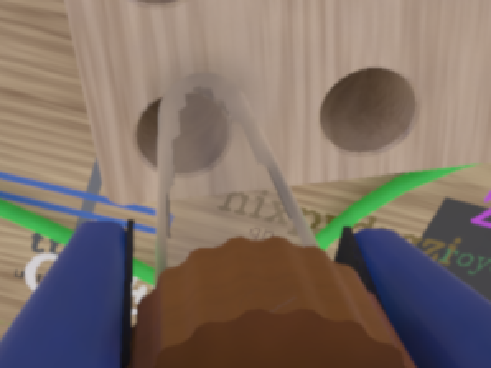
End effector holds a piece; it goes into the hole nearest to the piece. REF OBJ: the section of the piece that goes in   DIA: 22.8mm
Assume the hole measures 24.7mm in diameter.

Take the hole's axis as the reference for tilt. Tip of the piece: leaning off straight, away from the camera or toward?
Away

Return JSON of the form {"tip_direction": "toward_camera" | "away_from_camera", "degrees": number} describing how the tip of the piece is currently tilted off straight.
{"tip_direction": "away_from_camera", "degrees": 10}

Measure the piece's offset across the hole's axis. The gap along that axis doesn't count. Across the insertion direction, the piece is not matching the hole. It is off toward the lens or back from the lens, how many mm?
Toward the lens, 7.7 mm.

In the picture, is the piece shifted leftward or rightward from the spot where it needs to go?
It's shifted rightward.

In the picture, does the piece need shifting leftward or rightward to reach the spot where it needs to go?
It needs shifting leftward.

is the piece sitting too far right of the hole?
yes
